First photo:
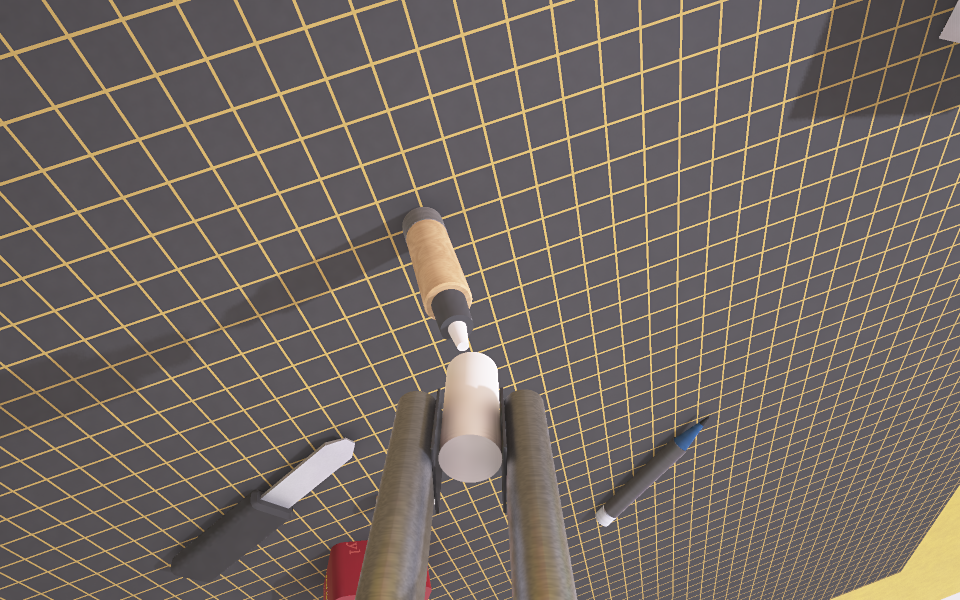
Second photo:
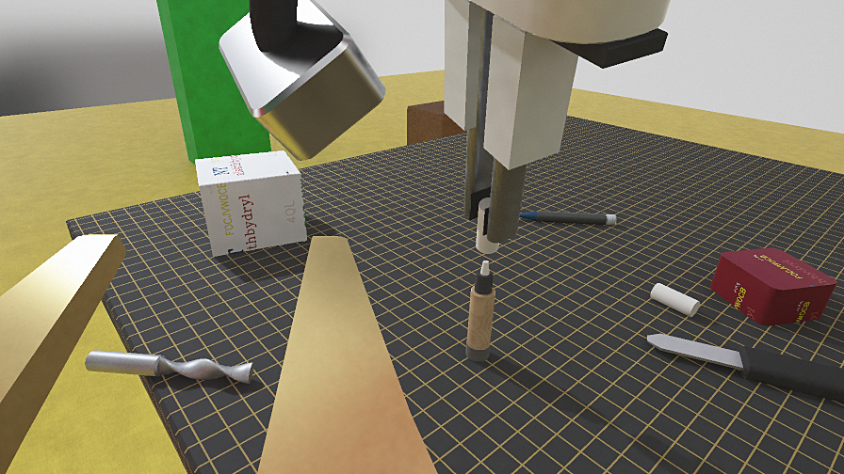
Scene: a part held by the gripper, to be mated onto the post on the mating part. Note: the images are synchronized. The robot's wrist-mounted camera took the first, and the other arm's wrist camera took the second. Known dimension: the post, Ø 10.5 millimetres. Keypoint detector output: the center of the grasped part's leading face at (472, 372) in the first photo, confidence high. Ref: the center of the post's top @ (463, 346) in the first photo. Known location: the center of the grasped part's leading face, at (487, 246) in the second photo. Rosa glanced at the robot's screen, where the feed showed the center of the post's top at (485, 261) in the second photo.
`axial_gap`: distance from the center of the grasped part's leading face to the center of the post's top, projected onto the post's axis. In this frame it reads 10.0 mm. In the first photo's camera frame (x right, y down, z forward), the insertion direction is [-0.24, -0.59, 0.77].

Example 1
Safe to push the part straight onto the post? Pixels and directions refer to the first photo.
No. Swing the part's rear end 11° to the right and 13° further from the camera, pivoting on its leading end. Then slide it straight on.
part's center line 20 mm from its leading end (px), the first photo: (471, 425)
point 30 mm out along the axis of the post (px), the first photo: (492, 435)
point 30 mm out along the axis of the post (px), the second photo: (490, 213)
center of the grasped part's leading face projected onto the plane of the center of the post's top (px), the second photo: (485, 261)
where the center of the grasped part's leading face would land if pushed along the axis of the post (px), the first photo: (463, 346)
